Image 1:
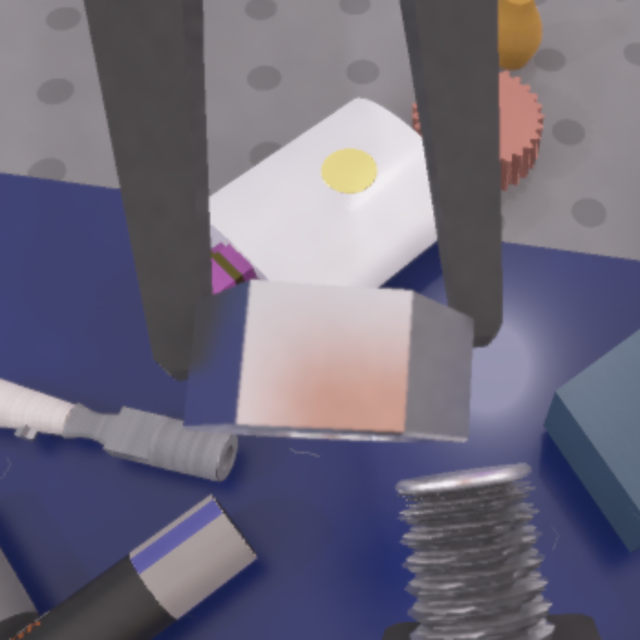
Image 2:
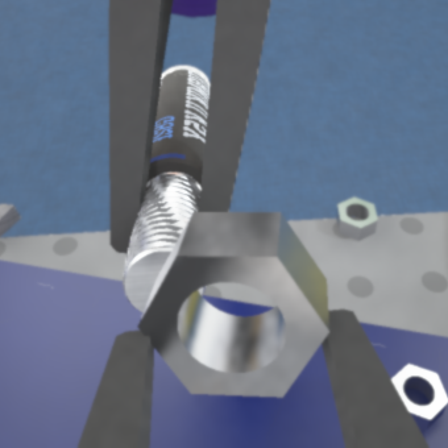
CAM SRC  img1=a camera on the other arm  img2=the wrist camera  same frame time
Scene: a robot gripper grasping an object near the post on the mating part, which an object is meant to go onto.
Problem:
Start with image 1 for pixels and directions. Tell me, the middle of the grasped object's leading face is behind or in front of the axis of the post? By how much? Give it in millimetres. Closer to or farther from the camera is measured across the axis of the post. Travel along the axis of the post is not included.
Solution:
in front, 3 mm
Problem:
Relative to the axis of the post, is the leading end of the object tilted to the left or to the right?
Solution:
left
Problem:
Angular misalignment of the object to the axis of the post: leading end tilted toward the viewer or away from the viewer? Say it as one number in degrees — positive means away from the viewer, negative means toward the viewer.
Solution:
-1
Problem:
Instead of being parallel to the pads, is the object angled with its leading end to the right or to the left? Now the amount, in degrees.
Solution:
left, 10 degrees
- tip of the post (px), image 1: (463, 472)
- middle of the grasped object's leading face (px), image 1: (329, 436)
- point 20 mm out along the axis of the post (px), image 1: (435, 243)
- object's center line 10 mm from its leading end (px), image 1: (338, 312)
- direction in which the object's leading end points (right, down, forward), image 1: [-0.04, 0.98, -0.18]
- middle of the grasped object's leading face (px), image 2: (241, 276)
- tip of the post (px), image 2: (164, 285)
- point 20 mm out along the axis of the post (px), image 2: (153, 395)
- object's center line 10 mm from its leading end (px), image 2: (231, 327)
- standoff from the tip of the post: 4 mm
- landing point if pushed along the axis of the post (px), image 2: (238, 258)
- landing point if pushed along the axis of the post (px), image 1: (334, 492)
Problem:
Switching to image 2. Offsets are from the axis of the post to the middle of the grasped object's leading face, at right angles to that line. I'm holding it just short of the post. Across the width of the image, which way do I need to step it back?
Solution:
To the left.
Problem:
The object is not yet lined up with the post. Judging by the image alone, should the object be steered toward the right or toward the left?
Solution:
Toward the left
